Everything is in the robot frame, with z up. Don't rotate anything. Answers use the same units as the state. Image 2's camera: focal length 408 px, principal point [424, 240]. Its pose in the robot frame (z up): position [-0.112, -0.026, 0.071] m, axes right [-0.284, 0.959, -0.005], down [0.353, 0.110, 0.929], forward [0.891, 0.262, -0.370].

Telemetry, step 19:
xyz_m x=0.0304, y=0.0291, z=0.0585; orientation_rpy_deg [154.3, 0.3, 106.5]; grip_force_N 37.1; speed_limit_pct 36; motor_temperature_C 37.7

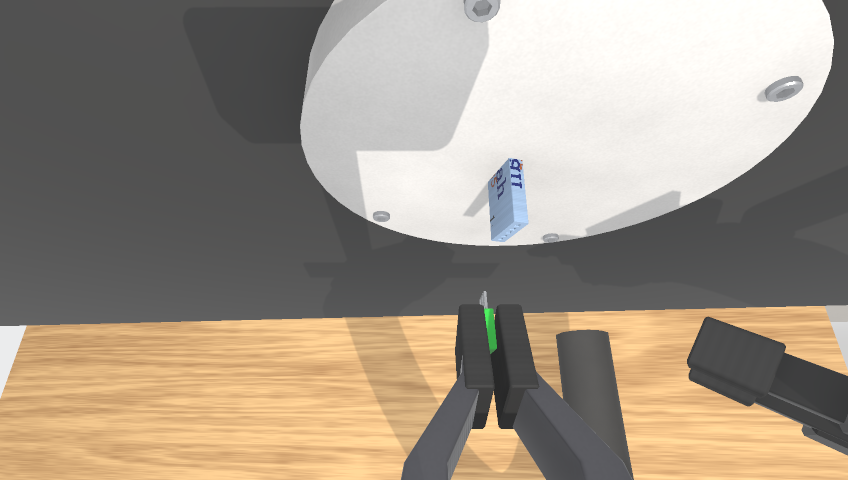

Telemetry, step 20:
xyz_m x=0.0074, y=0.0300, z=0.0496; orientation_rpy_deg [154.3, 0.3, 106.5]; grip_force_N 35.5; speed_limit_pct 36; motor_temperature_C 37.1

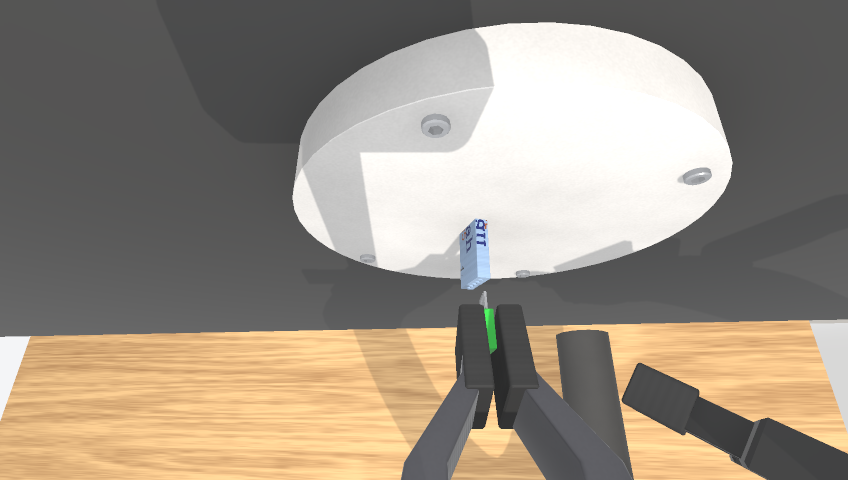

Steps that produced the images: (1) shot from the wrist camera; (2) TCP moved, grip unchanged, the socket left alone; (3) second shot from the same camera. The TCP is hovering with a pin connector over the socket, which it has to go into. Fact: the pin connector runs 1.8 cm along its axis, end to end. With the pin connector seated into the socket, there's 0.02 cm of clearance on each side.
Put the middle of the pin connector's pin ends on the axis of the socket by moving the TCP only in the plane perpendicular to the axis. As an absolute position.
x=0.0056, y=0.0267, z=0.0496
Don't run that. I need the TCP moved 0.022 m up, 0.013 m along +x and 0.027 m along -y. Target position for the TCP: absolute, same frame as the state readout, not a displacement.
x=0.0204, y=0.0030, z=0.0716
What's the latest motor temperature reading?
37.1 C
